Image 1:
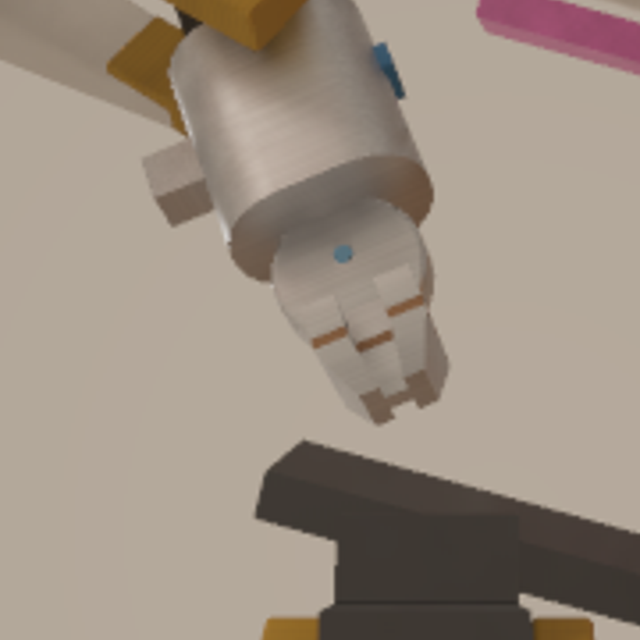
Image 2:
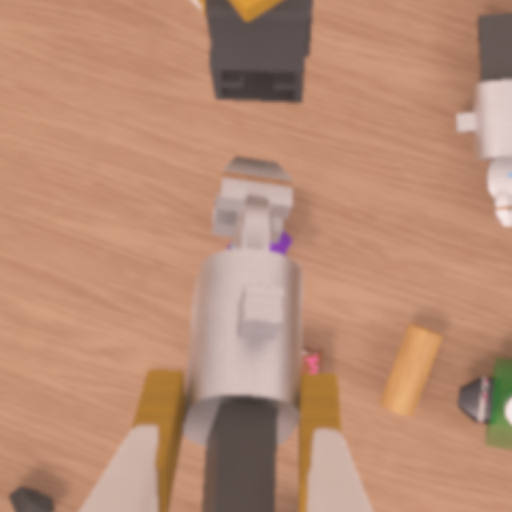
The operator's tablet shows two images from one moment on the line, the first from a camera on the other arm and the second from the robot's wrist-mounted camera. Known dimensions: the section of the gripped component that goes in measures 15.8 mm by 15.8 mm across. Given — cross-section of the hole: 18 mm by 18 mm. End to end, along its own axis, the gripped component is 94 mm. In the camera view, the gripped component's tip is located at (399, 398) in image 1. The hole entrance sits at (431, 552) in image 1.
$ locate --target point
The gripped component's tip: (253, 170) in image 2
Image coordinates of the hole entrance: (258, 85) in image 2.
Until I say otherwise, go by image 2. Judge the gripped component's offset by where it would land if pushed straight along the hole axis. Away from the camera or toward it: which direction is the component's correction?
Away from the camera.
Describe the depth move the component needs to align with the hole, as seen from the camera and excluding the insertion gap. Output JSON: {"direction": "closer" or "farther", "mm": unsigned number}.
{"direction": "farther", "mm": 4.6}
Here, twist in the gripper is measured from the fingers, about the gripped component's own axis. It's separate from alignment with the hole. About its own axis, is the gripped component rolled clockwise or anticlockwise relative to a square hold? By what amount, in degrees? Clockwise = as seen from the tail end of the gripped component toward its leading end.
Clockwise, 10.9°
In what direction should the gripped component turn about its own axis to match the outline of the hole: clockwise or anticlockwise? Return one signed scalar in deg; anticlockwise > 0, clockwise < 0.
10.9
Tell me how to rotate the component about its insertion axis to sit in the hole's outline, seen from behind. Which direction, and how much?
Counterclockwise, 10.9 degrees
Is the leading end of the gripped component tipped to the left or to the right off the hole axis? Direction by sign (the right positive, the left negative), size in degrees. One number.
0.5
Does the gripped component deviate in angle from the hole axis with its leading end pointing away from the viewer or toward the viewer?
Away
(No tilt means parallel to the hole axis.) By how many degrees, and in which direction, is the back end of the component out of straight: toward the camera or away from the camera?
19.4°, toward the camera
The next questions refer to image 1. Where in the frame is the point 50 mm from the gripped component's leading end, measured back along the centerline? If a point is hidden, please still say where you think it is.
(294, 121)
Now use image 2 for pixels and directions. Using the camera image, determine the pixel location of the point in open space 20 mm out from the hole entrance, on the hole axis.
(255, 165)
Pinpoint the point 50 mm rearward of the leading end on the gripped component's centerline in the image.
(243, 363)
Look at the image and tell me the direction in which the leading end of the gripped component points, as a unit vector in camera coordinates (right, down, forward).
[0.00, -0.87, 0.49]
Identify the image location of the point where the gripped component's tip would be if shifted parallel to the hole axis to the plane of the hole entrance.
(256, 78)
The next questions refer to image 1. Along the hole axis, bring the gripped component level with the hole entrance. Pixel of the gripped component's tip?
(395, 551)
